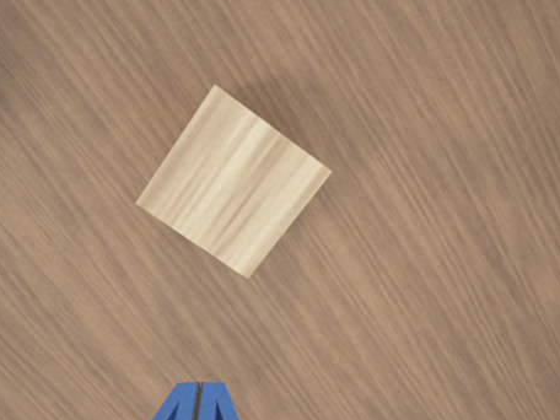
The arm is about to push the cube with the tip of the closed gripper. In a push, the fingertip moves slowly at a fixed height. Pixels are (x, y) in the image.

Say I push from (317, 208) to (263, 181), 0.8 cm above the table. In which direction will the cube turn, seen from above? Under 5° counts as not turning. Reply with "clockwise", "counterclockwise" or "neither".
neither
